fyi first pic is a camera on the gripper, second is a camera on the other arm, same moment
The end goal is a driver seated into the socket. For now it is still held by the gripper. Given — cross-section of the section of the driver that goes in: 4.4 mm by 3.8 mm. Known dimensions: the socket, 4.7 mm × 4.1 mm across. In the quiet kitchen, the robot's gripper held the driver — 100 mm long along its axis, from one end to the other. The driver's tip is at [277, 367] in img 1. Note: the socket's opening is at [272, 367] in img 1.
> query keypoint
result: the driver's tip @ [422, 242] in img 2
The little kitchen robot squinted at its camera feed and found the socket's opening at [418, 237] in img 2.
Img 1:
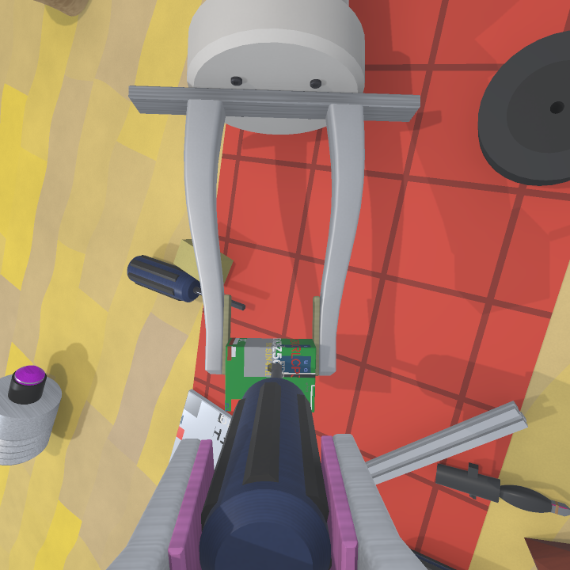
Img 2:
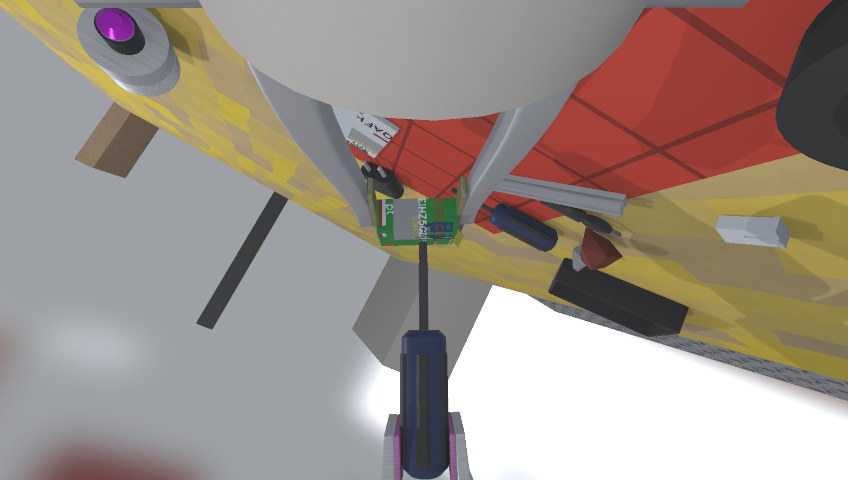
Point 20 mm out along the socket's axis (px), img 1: [272, 384]
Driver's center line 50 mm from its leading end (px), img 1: [273, 420]
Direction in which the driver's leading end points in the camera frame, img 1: [0.00, -0.08, 1.00]
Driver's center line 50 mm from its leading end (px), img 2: [424, 350]
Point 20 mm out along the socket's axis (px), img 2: [420, 278]
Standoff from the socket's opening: 0.28 cm
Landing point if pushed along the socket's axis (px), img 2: [422, 236]
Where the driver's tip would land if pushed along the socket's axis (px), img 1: [277, 365]

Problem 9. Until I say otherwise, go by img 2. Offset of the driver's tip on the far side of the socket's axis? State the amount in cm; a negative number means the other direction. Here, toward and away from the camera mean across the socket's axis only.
-0.10

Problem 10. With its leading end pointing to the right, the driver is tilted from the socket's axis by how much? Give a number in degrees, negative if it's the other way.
1

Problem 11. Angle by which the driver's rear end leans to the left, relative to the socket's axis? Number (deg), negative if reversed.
1

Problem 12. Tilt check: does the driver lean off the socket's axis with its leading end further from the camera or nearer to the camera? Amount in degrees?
0 deg

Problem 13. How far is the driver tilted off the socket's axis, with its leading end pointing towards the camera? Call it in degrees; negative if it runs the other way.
0

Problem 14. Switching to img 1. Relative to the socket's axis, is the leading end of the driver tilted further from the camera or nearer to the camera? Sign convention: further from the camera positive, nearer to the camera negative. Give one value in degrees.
0
